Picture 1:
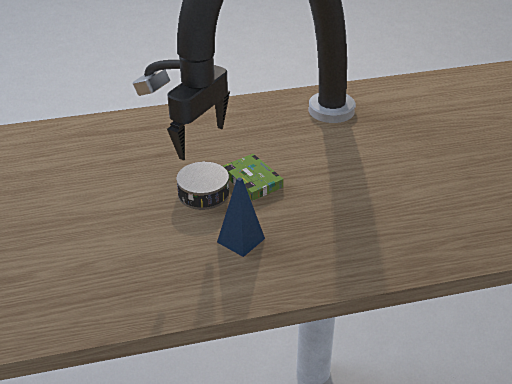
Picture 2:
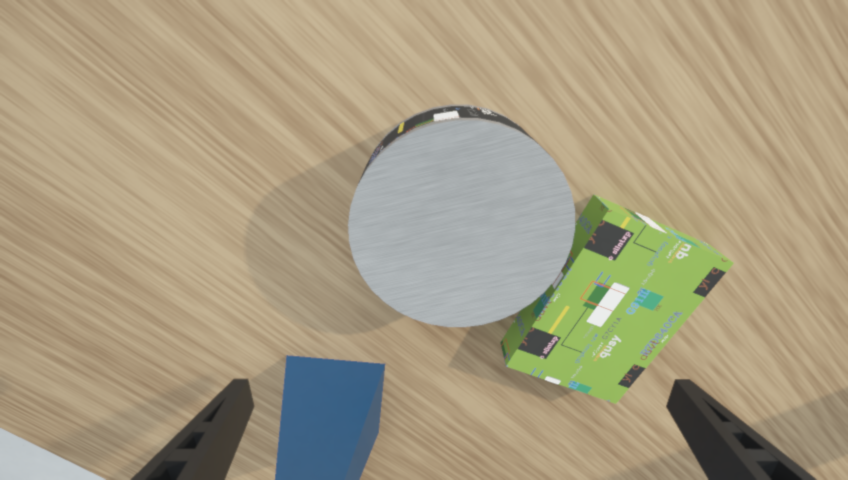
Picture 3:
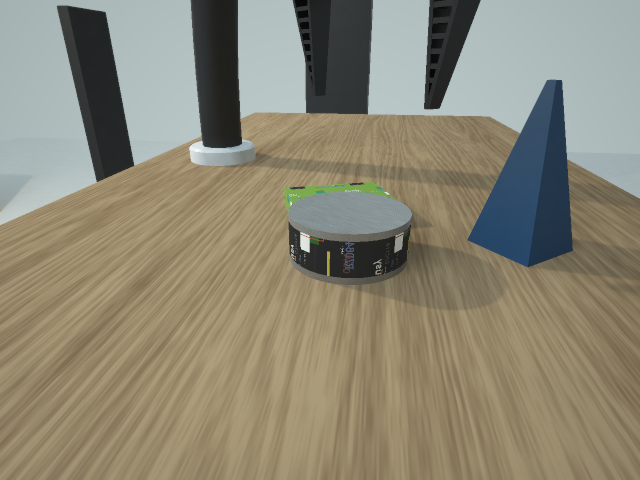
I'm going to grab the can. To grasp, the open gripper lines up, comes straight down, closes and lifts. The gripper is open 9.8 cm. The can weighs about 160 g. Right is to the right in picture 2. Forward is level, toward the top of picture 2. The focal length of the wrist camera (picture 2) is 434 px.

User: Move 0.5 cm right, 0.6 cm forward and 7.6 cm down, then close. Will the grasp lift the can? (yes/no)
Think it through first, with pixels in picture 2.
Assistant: Open fingertips: (332, 231) and (586, 231)
Their height above the table: 3.1 cm
Way in: clear.
The fingers overlap it by 0.4 cm from their tips.
Width at the pads: 8.4 cm
Once gripped, the pads press on it head-on.
Weight: about 160 g
Center of mass: (458, 217), 0.1 cm horizontally from the middle of where it's gripped
The pads can hold that.
Answer: yes

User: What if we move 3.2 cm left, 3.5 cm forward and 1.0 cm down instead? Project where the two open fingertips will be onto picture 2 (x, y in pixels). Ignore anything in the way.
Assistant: (95, 237) and (541, 237)
